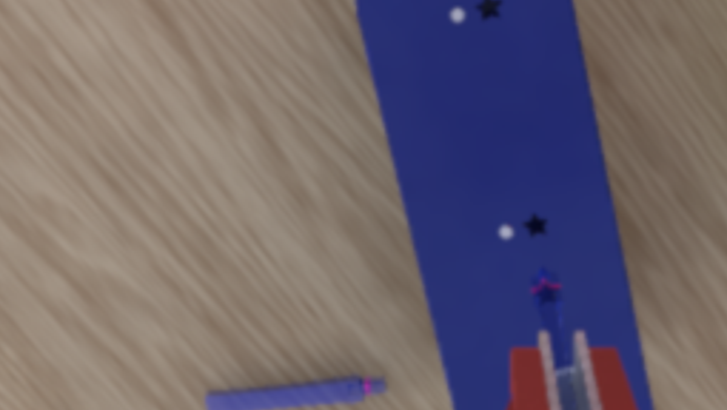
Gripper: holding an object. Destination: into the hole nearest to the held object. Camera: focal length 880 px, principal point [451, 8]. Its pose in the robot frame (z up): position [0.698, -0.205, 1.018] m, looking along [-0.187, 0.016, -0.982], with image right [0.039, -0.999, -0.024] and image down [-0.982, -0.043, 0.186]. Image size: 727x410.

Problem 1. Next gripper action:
It's lined up and straight, so slide it straight in.

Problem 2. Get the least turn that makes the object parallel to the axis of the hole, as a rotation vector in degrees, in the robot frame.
[0, 0, 0]

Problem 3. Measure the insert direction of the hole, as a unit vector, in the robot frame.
[0.00, 0.00, -1.00]

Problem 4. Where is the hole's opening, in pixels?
[536, 225]

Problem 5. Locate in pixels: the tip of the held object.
[544, 277]

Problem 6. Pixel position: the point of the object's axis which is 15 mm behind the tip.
[553, 333]

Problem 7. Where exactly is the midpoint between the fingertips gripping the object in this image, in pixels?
[560, 370]

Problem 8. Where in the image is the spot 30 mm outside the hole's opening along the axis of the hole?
[552, 320]

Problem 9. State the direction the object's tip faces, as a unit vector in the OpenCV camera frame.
[0.02, -0.19, 0.98]

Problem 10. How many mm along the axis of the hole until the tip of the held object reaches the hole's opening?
18.0 mm

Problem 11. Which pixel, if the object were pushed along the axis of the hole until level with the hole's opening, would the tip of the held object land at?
[535, 225]

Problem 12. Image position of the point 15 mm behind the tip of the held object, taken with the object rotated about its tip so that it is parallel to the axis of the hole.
[553, 333]

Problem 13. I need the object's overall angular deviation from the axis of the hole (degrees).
0.2
